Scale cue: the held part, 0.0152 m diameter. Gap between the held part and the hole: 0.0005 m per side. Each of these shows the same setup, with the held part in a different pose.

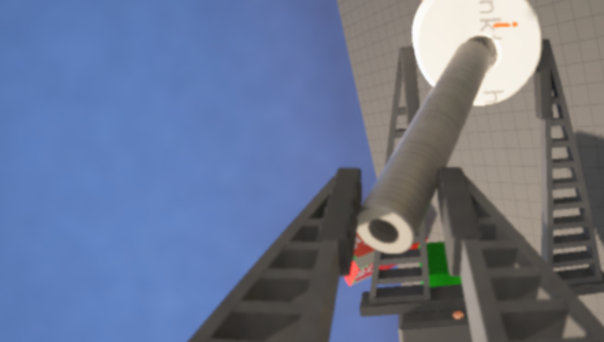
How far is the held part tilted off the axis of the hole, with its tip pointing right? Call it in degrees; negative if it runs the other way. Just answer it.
19
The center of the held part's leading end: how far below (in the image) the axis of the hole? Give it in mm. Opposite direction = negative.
0.2
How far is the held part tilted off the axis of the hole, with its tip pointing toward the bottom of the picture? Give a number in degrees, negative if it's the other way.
-15

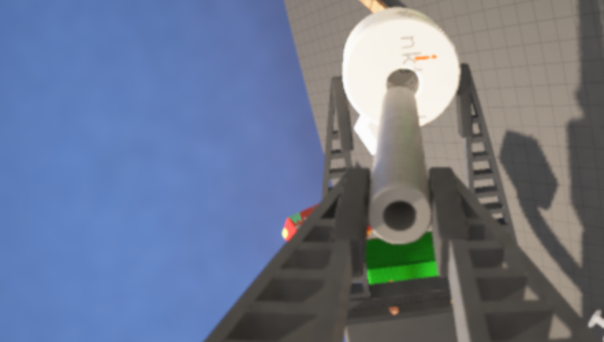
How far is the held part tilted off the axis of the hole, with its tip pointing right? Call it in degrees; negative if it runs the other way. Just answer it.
4
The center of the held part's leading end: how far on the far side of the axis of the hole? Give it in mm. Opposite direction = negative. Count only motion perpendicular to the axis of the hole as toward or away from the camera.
0.2
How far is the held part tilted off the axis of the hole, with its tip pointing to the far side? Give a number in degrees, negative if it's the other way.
6

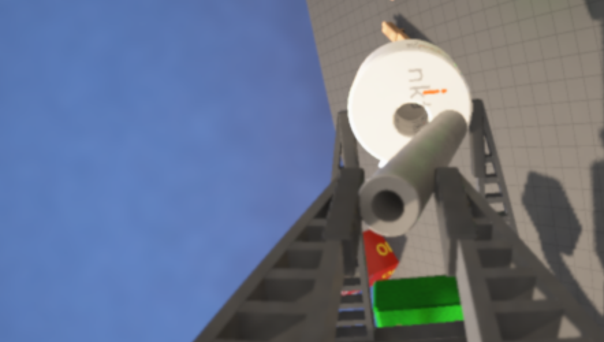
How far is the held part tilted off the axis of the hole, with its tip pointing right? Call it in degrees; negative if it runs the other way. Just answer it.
12
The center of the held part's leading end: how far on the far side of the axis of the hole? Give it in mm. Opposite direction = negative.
3.5
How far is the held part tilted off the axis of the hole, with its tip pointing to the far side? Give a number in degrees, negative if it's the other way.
9

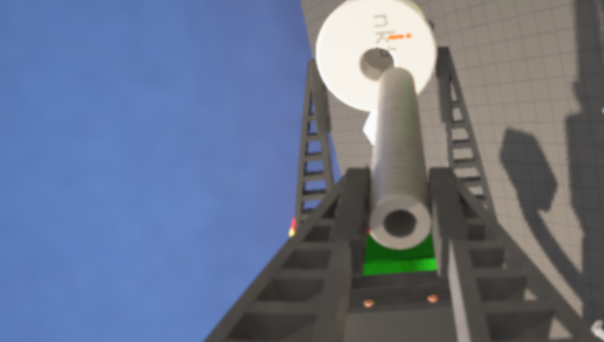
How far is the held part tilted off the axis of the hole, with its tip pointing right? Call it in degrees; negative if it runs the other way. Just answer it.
-1
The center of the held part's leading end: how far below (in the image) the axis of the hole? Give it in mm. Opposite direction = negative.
3.9
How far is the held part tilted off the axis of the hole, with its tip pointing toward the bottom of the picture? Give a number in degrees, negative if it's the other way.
-4

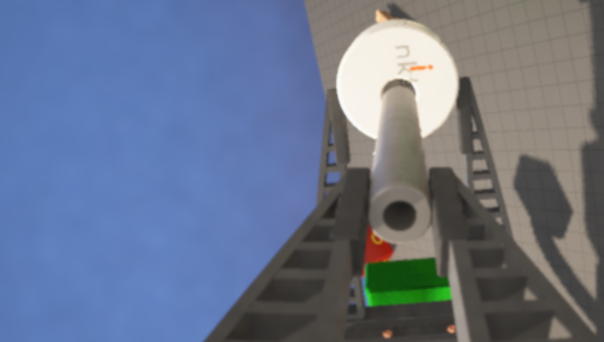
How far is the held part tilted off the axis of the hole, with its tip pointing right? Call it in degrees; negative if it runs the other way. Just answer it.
0
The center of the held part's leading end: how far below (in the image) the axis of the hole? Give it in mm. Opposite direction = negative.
0.0
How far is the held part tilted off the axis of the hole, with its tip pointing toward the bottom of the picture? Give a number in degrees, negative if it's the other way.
0

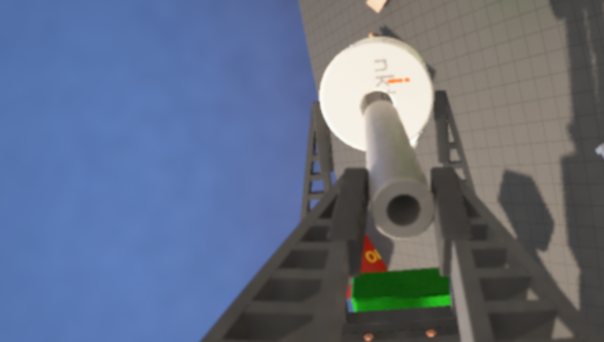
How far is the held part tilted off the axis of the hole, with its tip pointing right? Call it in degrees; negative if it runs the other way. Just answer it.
-6
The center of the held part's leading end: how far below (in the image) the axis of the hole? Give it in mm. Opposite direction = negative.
-0.8
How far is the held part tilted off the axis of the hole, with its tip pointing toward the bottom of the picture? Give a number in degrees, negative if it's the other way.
1

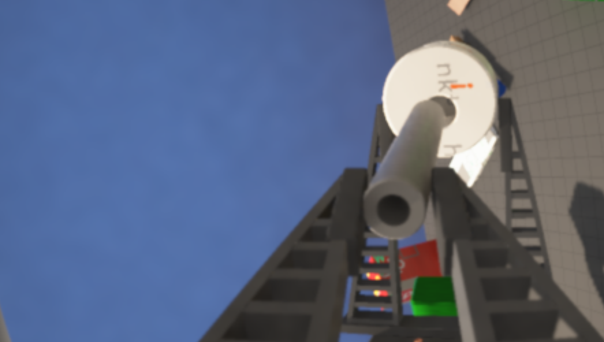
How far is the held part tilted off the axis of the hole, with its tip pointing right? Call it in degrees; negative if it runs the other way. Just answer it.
-5
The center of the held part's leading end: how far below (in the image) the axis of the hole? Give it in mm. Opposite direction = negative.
-2.8
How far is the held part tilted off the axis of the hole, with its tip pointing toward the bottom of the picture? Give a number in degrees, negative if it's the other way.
0

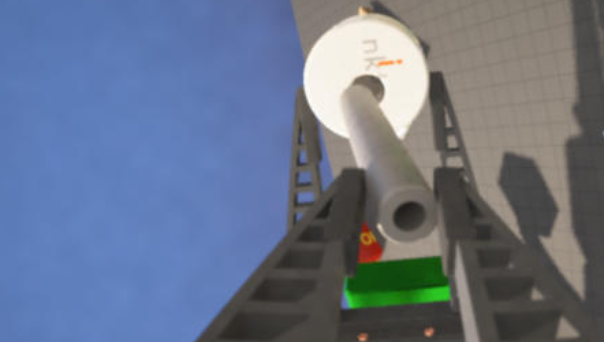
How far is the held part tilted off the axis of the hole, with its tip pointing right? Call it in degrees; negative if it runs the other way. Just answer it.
-11
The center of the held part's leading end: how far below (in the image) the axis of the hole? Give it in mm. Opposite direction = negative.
2.0
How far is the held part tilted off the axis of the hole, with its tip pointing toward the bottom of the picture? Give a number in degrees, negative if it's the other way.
-1
